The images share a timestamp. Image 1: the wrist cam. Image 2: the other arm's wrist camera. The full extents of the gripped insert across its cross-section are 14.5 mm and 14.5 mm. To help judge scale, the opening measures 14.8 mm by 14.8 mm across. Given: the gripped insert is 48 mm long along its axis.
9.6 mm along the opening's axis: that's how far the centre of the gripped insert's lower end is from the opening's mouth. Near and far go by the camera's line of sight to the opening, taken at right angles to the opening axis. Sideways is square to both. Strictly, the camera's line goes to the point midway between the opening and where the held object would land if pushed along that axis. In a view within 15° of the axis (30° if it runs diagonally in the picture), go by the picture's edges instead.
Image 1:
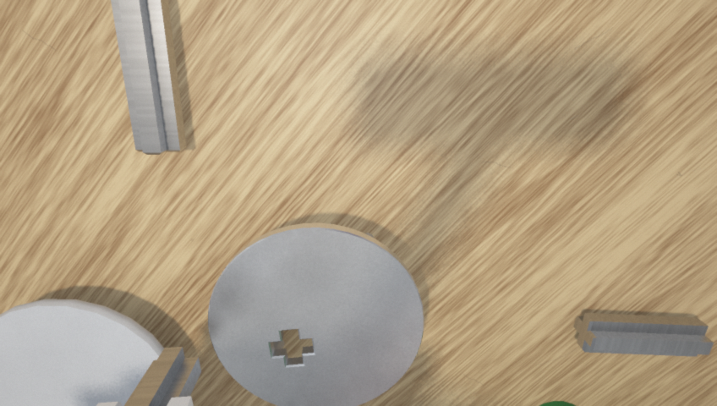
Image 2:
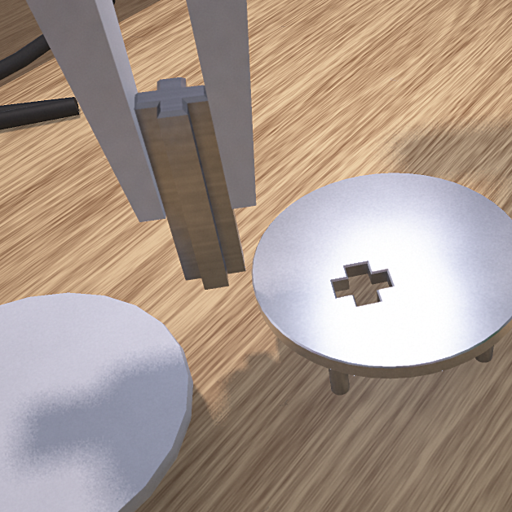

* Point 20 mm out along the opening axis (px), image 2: (358, 224)
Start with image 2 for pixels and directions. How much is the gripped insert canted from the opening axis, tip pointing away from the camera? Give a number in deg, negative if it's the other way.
-1
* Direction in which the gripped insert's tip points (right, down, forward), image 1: [-0.04, -0.30, 0.95]
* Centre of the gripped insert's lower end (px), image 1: (178, 364)
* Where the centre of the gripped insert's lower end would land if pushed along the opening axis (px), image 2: (223, 296)
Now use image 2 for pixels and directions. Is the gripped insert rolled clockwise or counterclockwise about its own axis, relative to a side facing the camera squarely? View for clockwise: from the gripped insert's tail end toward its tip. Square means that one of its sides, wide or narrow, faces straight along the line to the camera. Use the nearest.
Clockwise
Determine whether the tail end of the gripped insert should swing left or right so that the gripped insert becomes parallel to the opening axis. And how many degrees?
Left, 1 degree
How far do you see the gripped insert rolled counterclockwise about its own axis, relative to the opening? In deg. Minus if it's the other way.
-2
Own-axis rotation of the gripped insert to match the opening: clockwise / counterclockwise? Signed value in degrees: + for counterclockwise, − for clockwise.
+2
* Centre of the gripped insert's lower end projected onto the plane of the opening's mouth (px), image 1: (188, 345)
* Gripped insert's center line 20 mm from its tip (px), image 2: (199, 206)
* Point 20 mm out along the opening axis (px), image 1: (283, 390)
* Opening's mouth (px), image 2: (362, 283)
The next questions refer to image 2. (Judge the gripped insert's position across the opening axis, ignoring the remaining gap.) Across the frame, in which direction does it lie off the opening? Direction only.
left
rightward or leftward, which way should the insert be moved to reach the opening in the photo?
rightward
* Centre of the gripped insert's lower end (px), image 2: (215, 270)
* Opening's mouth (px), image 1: (291, 348)
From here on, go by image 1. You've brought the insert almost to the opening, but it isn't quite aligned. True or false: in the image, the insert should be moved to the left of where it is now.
False
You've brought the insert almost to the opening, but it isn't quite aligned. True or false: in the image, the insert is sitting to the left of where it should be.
True
